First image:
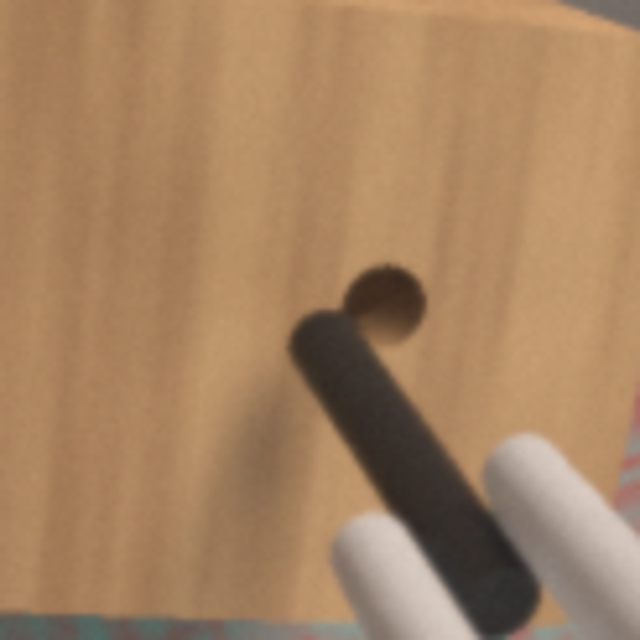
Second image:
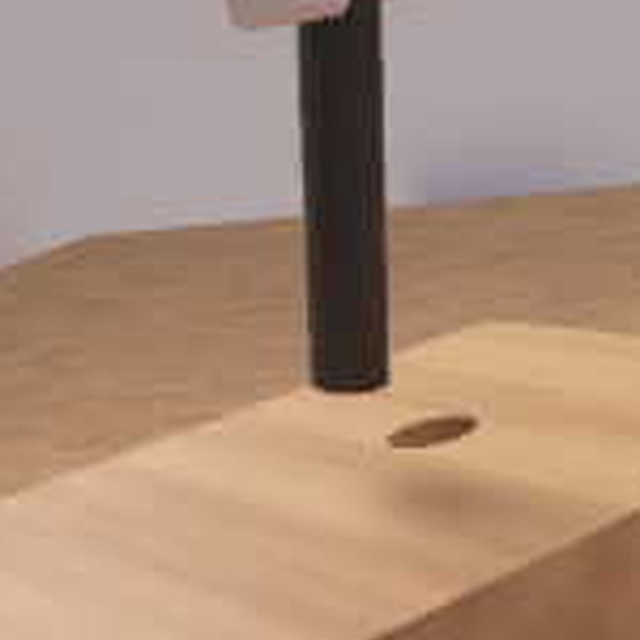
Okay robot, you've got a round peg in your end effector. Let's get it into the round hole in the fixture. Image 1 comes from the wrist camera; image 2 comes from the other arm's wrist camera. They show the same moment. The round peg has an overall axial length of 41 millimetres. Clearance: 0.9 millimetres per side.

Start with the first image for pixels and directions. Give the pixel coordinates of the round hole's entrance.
[384, 307]
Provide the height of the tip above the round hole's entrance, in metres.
0.0076 m
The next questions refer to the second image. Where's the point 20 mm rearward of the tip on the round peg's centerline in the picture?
[343, 150]
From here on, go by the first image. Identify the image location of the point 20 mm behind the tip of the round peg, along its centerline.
[401, 456]
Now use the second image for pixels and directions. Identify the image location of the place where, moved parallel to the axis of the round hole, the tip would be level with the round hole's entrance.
[369, 463]
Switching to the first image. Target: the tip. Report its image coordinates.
[322, 341]
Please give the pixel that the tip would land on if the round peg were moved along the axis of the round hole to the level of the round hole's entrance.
[303, 317]
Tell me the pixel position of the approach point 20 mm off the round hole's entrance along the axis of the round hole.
[447, 375]
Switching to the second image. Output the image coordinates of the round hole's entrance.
[432, 431]
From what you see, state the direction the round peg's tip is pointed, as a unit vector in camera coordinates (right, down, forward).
[-0.03, 0.93, 0.37]
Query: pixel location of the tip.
[350, 381]
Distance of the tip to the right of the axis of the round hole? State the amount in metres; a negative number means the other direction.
-0.0060
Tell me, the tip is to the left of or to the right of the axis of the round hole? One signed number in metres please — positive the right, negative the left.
-0.0060
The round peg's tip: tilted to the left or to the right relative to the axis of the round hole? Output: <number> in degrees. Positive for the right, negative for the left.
-11.0
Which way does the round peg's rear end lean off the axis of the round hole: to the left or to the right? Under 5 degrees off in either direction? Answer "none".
right
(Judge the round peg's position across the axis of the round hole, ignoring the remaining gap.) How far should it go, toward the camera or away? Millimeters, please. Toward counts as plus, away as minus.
-5.3 mm
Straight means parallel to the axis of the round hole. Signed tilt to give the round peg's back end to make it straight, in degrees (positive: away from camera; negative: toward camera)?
+5.1°
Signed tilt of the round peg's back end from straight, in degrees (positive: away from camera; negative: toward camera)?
-5.1°
